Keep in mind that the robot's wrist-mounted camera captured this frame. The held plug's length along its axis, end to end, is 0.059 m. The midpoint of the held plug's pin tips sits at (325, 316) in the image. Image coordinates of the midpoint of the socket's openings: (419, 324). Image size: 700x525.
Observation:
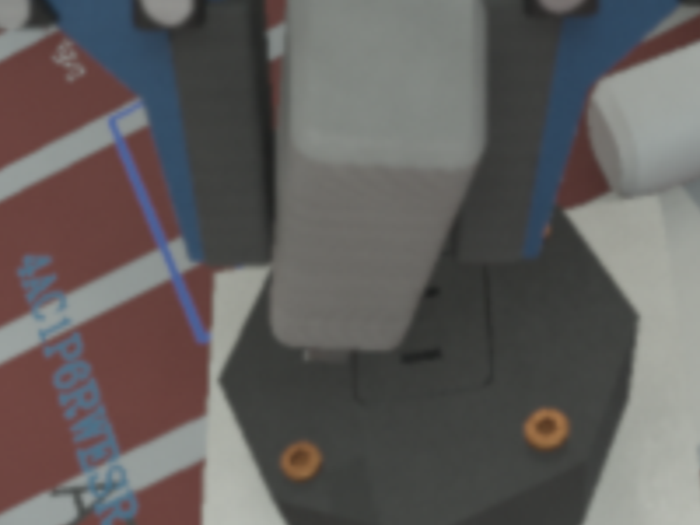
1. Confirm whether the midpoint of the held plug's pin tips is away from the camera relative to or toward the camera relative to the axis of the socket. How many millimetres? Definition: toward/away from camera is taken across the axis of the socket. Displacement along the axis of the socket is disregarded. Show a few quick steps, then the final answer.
Bottom at (325, 316), socket at (419, 324)
Gap along the axis ≈ 15.6 mm
Pushed straight in, it lands at (346, 379)
Its miss has a component of 30.6 px toward the camera
Scale that way ≈ 4.84 px/mm
Offset = 30.6 / 4.84 = 6.3 mm
=> Toward, 6.3 mm
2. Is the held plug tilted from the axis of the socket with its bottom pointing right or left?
Left
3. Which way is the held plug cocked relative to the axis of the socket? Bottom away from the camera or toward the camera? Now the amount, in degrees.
Away, 19 degrees
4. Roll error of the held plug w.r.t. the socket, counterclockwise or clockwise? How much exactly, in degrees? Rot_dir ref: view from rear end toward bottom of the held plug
Clockwise, 1 degree
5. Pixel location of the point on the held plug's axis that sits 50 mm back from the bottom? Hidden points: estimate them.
(375, 92)
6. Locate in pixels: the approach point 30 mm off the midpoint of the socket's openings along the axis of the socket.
(391, 180)
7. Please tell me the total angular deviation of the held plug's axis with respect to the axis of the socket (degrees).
24 degrees
